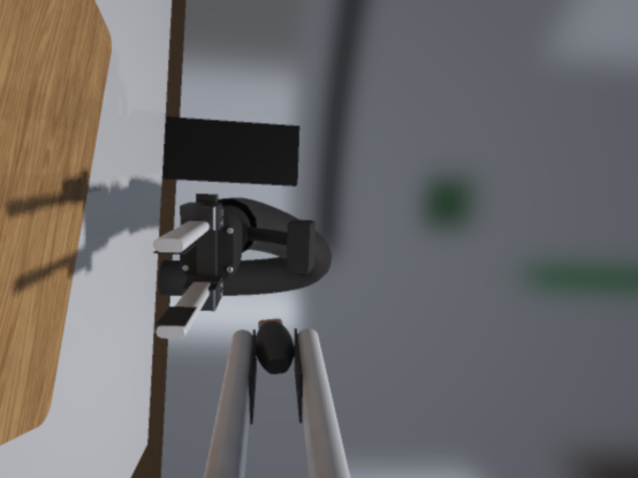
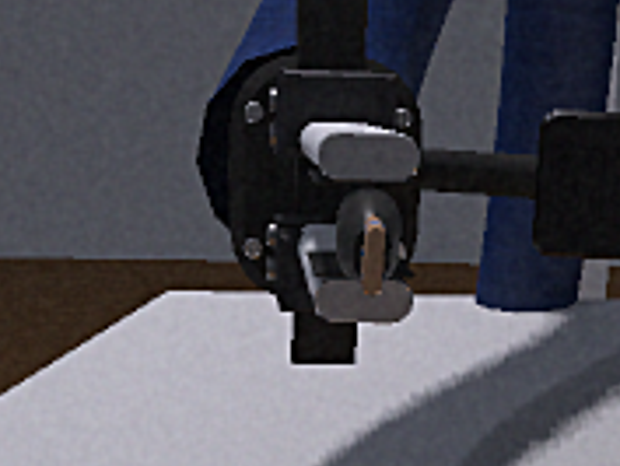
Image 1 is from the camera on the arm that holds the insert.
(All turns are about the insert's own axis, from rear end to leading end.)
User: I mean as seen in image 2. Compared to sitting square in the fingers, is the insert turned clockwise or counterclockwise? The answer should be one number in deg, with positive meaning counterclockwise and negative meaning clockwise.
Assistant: -2
